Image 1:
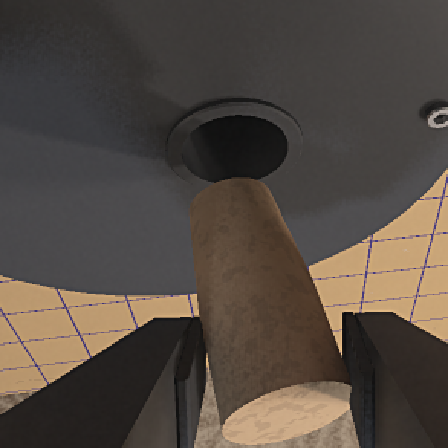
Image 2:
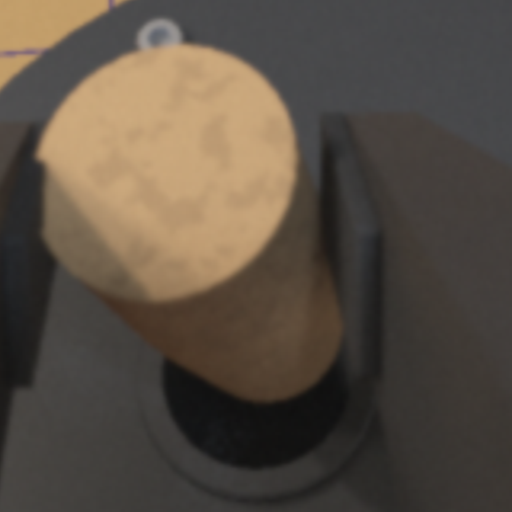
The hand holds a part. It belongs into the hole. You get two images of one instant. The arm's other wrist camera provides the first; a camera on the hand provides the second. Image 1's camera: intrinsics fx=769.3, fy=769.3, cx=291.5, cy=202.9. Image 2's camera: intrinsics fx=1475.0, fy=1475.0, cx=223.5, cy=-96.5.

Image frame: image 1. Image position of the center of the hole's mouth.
(235, 151)
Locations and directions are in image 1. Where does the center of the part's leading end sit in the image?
(230, 205)
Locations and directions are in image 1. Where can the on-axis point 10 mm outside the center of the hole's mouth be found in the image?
(240, 196)
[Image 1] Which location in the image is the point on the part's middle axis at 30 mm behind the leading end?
(275, 362)
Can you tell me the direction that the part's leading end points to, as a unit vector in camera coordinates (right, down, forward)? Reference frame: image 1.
[-0.27, -0.77, 0.57]
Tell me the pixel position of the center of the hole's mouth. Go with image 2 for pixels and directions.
(256, 370)
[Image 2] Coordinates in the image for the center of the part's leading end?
(267, 323)
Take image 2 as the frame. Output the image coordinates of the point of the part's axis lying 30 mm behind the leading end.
(190, 208)
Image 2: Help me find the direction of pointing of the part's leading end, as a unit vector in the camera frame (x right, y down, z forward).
[0.22, 0.53, 0.82]
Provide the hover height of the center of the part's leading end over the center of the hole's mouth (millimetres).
11 mm
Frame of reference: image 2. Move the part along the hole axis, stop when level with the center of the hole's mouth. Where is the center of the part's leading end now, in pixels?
(274, 357)
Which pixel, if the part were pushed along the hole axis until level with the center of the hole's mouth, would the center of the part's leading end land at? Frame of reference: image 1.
(225, 156)
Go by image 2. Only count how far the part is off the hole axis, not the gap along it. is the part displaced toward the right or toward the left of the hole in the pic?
toward the right
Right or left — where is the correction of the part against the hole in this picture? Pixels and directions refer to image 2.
Left
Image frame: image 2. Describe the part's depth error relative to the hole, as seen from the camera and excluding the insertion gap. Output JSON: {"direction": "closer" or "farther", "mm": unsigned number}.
{"direction": "farther", "mm": 1}
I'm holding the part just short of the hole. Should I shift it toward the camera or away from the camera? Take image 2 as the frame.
I should shift it toward the camera.
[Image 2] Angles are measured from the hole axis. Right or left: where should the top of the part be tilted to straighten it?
right
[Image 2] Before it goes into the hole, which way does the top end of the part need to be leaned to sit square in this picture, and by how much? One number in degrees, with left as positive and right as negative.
-8°
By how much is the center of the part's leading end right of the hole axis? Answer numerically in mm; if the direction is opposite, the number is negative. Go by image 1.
-2
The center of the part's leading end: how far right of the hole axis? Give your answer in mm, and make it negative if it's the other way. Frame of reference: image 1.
-2
